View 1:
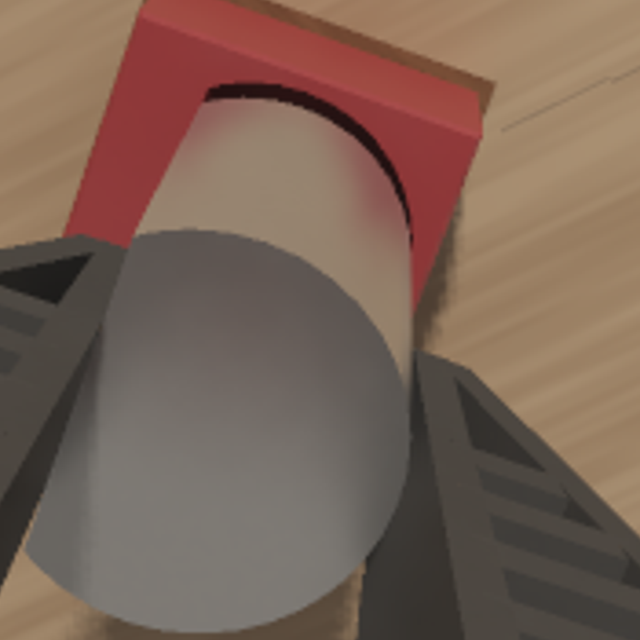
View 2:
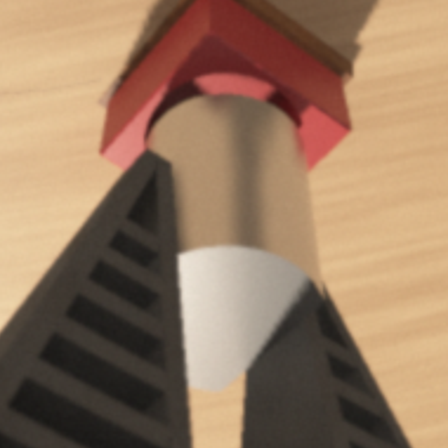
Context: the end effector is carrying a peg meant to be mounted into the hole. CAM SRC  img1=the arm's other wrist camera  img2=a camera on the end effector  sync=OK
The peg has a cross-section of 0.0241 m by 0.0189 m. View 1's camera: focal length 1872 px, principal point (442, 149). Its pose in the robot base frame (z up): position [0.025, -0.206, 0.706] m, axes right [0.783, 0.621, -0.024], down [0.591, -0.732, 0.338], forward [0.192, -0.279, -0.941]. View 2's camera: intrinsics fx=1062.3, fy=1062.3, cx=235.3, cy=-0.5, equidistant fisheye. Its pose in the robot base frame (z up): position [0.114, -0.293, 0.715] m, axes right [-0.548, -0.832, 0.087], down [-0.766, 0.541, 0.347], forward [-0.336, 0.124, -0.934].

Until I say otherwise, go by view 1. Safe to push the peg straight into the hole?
Yes. It's lined up and straight, so slide it straight in.

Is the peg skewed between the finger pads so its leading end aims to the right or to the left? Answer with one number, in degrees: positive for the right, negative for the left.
0
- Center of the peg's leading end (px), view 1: (247, 258)
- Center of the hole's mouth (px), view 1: (252, 238)
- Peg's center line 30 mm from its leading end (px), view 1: (202, 409)
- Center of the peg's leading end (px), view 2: (225, 164)
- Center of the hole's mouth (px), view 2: (224, 144)
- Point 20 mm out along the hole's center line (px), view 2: (225, 225)
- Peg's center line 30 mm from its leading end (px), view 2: (226, 300)
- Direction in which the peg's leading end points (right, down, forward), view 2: [-0.02, -0.43, 0.90]
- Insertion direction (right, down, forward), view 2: [-0.02, -0.43, 0.90]
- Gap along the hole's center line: 0.53 cm
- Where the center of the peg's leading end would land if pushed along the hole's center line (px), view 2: (224, 144)
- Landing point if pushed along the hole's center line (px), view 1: (253, 238)

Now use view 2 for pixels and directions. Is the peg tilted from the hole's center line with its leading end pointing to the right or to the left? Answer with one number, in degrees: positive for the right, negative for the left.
0
